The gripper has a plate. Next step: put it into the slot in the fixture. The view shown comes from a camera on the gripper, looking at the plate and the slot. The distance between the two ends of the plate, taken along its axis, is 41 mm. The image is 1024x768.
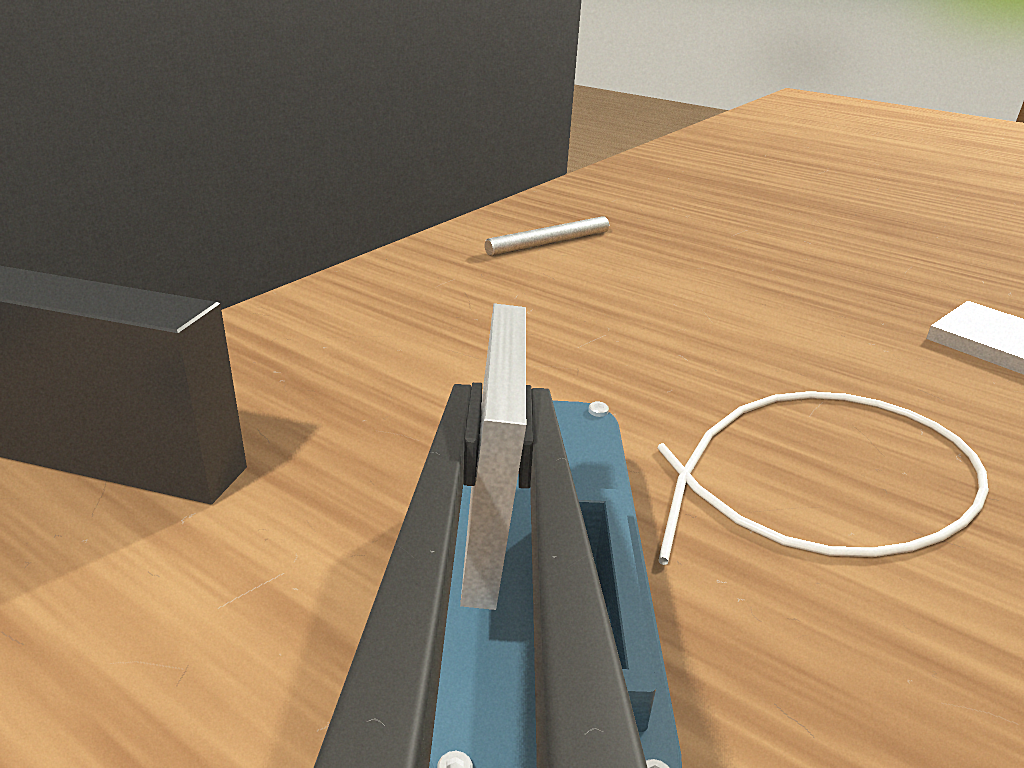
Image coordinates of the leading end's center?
(483,530)

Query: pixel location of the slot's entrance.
(592,573)

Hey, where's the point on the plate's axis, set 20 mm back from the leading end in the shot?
(494,452)

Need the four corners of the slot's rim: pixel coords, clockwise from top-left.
(565,499), (603,501), (626,667), (577,665)

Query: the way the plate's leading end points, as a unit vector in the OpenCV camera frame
[-0.12, 0.85, 0.51]

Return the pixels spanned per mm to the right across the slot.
5.1

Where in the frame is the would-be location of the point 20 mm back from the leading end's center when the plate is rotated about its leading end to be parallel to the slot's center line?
(486,451)

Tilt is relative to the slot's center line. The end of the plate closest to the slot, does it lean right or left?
It leans left.

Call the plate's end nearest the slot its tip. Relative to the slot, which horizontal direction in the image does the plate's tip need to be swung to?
Right

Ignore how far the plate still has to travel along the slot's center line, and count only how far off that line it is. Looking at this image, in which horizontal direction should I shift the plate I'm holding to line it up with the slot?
To the right.

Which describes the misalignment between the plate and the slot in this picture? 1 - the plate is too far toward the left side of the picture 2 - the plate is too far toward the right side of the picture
1

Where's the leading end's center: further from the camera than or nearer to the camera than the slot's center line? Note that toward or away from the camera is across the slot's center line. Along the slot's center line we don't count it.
Further
